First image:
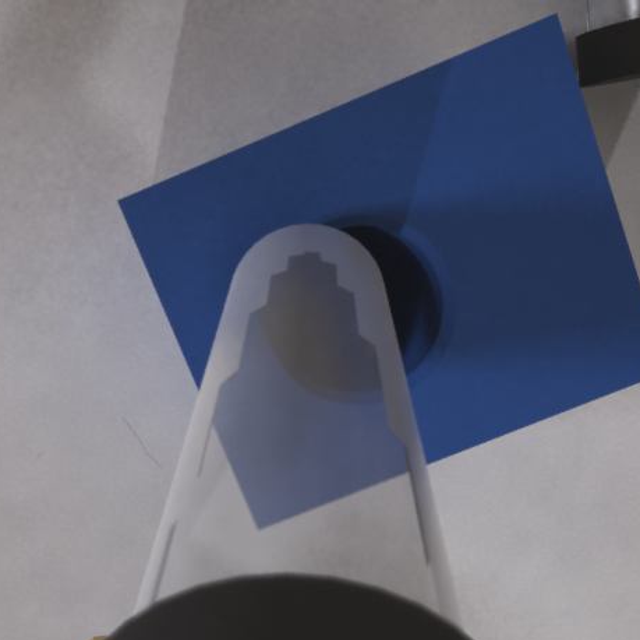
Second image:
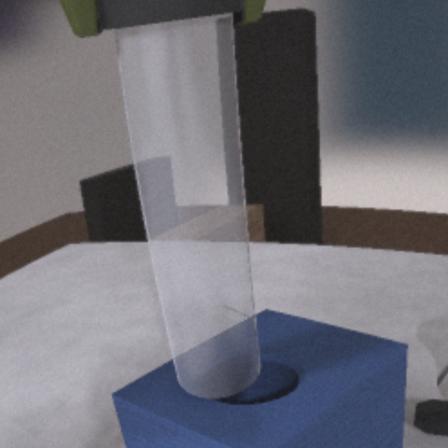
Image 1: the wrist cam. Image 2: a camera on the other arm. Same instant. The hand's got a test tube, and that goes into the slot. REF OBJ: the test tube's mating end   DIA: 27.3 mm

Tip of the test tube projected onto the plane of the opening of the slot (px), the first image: (305, 296)
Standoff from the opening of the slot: 4.1 mm
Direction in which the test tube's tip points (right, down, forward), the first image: [0.09, -0.40, 0.91]
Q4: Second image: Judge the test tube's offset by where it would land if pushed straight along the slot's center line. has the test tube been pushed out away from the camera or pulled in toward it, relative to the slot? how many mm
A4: pulled in toward the camera, 1.1 mm
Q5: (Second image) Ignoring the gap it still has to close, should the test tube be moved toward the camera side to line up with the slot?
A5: No
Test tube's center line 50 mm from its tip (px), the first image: (303, 417)
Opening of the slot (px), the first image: (361, 312)
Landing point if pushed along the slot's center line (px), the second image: (220, 383)
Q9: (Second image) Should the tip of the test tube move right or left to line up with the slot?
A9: Right
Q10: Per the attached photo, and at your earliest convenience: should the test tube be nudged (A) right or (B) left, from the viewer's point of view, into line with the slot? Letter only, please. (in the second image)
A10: A
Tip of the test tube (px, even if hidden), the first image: (307, 299)
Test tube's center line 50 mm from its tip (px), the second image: (197, 232)
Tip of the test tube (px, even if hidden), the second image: (219, 371)
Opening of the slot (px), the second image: (252, 377)
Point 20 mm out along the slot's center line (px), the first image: (378, 328)
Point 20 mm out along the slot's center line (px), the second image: (246, 321)
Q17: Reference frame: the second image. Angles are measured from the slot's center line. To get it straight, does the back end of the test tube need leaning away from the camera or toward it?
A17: Away from the camera
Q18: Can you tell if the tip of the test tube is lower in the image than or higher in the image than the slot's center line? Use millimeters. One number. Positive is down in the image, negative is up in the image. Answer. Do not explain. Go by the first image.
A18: -2.8
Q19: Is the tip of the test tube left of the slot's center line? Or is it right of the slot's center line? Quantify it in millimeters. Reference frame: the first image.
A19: Left, 10.3 mm
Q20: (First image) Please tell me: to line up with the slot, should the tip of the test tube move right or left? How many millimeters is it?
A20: Right, 10.3 mm
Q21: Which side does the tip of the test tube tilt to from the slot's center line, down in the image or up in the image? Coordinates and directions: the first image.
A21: Up
